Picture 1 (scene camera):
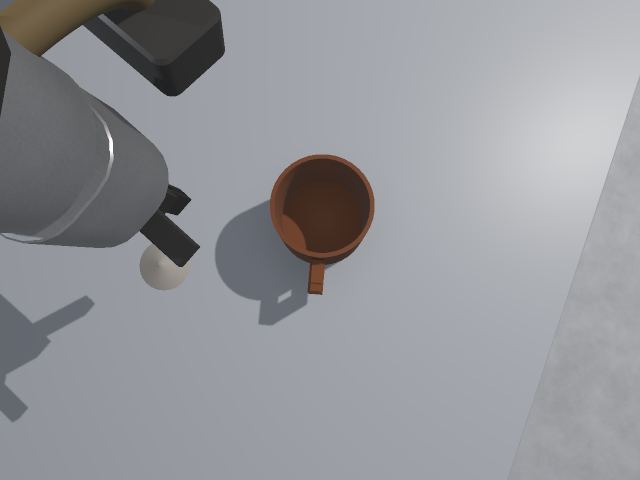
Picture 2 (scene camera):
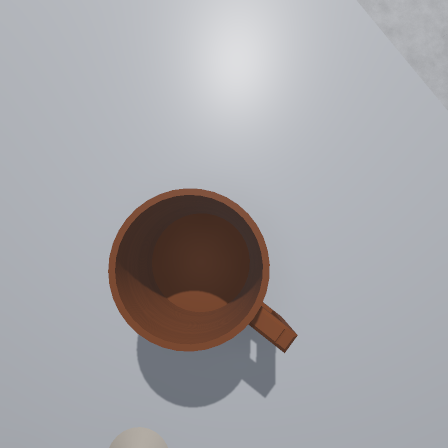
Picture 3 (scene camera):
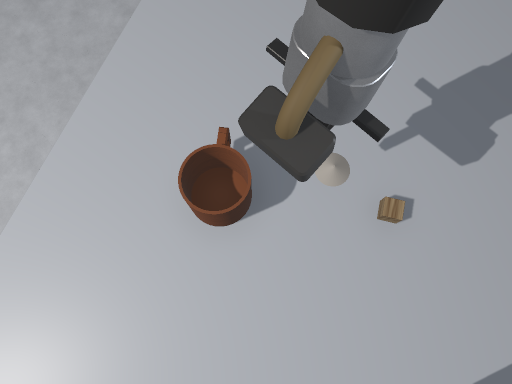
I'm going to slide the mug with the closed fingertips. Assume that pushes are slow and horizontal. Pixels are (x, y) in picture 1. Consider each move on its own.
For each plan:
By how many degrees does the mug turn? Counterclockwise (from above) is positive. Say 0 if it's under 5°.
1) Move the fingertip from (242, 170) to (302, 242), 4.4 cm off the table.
37
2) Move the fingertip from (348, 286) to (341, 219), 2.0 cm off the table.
24
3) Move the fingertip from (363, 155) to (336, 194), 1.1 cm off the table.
0
